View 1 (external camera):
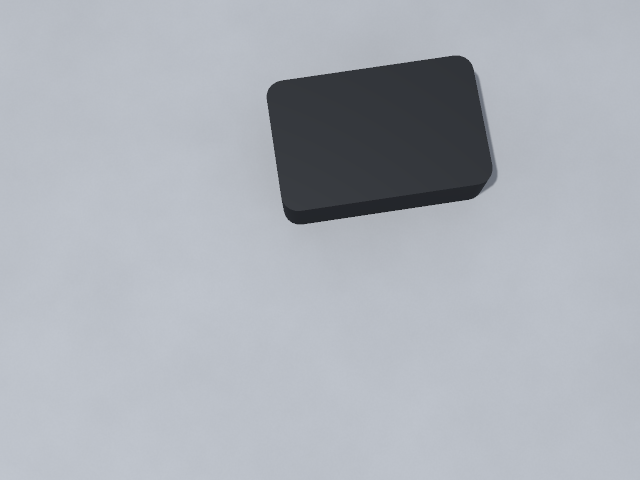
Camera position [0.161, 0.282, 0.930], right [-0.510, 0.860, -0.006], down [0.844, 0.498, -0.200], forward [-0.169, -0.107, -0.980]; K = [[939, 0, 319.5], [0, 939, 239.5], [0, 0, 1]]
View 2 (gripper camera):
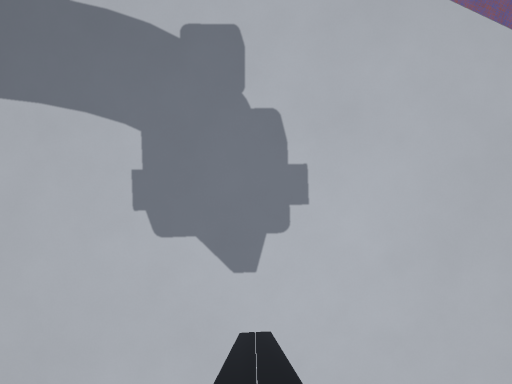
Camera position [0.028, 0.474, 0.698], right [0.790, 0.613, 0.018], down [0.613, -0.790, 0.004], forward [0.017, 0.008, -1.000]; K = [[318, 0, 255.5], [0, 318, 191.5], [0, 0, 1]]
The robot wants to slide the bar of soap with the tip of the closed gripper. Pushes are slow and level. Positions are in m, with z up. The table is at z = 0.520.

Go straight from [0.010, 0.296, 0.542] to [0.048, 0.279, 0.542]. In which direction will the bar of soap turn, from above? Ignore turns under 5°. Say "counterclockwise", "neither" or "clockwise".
clockwise
